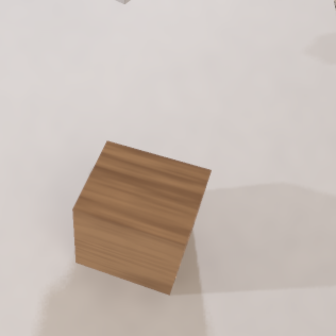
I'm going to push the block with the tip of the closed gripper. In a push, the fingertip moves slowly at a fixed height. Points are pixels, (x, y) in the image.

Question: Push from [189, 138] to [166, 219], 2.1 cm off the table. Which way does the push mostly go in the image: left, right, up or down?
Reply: down

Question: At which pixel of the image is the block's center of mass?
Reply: [139, 219]

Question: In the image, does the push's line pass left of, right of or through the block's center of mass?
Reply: Right of it

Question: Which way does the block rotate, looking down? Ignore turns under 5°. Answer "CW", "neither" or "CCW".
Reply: CW
